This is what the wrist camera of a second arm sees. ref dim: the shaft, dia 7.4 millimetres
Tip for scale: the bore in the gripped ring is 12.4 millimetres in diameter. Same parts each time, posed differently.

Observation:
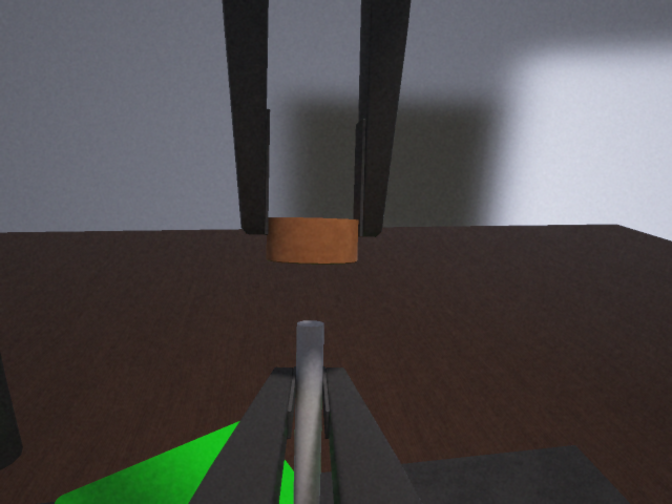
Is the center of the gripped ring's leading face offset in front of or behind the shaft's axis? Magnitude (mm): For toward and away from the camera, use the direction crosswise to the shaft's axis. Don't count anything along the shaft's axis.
0 mm

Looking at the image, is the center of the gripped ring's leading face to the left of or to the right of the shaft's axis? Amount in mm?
0 mm

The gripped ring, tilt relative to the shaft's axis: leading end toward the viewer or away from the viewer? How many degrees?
0 deg

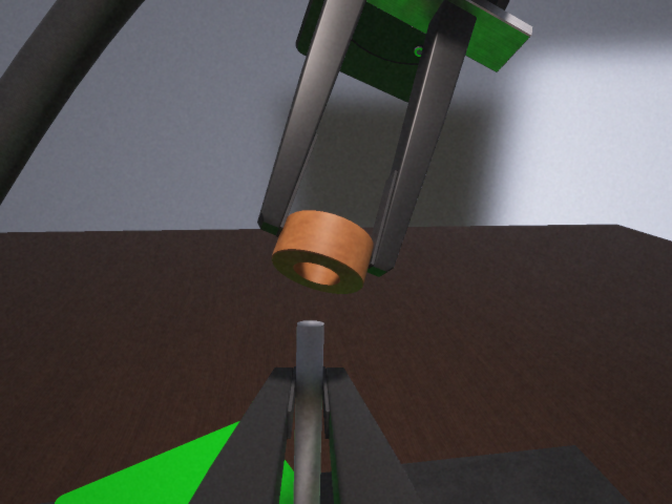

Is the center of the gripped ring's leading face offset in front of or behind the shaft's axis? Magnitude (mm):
7 mm in front

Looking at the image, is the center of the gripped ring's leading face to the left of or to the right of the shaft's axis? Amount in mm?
1 mm right

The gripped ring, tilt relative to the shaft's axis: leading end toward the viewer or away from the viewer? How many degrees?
28 deg toward

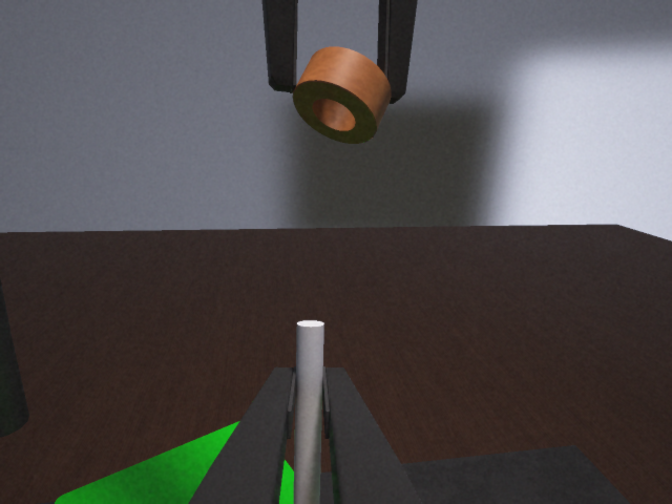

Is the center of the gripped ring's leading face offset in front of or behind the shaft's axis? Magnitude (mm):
2 mm behind

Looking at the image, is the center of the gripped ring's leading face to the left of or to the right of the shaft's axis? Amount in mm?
5 mm right

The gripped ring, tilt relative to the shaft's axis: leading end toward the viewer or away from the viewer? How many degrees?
19 deg toward

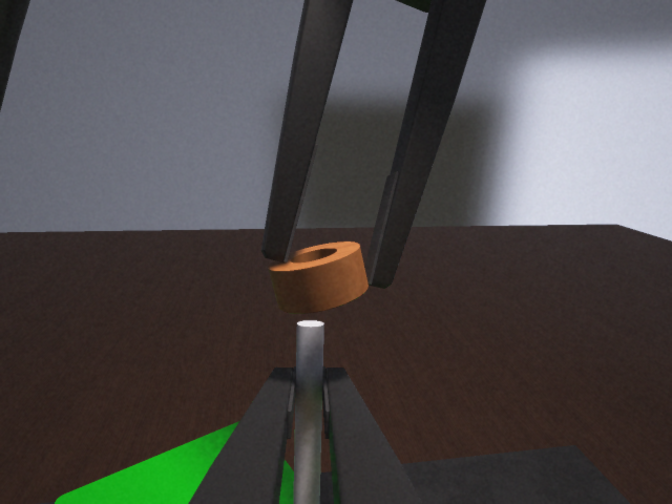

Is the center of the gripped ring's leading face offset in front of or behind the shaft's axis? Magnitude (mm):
2 mm in front

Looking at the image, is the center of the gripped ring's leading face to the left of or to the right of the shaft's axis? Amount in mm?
3 mm right

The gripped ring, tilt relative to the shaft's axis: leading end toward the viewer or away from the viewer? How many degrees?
9 deg away

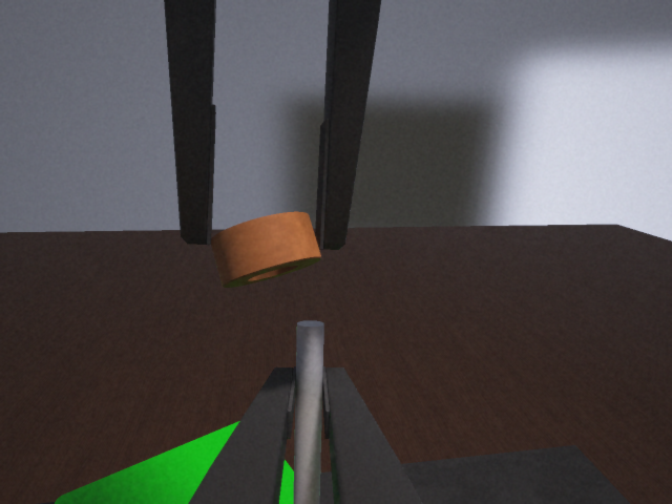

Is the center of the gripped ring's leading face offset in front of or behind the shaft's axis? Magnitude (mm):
11 mm in front

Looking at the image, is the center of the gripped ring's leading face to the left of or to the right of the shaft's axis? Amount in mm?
10 mm left

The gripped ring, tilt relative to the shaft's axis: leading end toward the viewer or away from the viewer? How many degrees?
12 deg toward

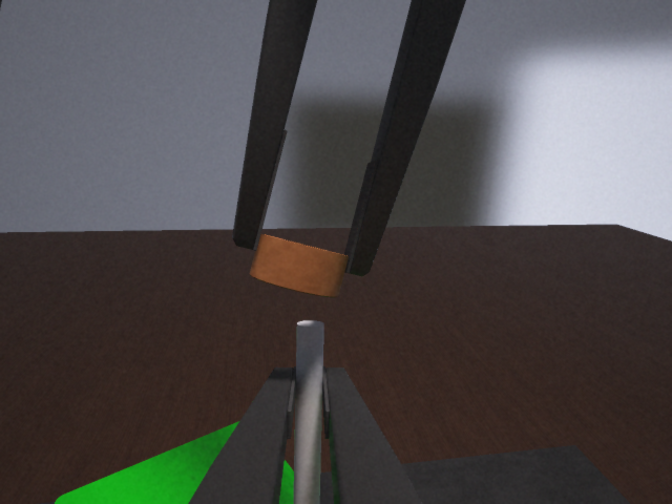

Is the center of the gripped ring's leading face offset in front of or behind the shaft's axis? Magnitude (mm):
1 mm in front

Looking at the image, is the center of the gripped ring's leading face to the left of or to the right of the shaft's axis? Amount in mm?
5 mm left

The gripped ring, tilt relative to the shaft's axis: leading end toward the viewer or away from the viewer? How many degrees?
2 deg toward

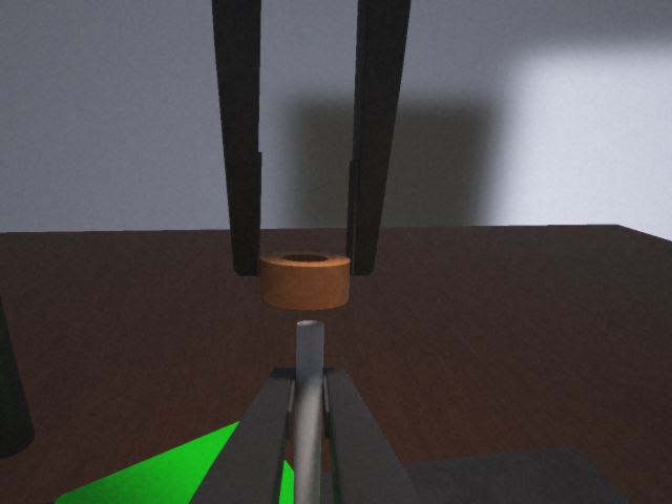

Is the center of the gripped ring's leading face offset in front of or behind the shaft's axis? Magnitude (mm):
1 mm behind

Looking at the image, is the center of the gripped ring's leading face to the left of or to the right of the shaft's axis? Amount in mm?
2 mm left

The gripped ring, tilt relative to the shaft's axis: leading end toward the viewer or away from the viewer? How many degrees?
5 deg away
